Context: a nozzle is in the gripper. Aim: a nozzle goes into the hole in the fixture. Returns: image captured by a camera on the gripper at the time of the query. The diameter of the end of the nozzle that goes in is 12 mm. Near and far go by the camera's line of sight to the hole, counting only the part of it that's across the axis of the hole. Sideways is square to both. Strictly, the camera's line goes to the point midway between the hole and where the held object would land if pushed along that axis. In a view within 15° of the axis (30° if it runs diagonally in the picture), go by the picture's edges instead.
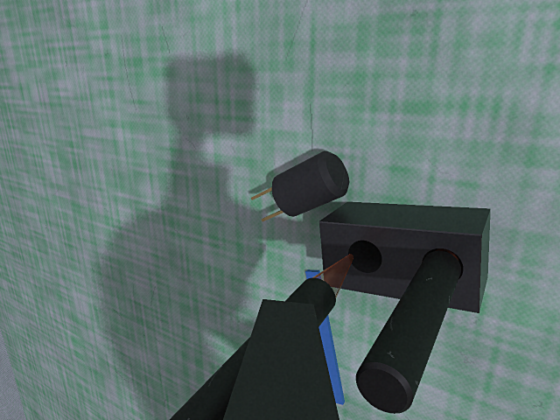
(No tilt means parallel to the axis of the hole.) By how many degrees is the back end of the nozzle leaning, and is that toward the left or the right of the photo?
2.3°, toward the right.
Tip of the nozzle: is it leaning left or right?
Left.
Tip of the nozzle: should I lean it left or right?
Right.
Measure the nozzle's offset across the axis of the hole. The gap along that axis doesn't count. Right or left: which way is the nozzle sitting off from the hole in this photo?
left
